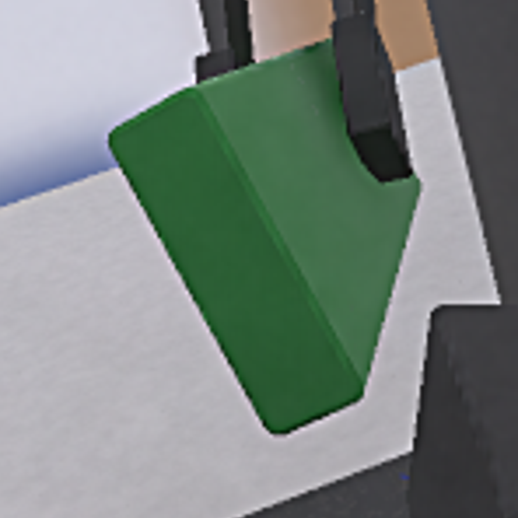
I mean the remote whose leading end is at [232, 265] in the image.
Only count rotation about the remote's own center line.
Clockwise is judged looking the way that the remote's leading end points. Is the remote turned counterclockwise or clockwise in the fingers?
clockwise
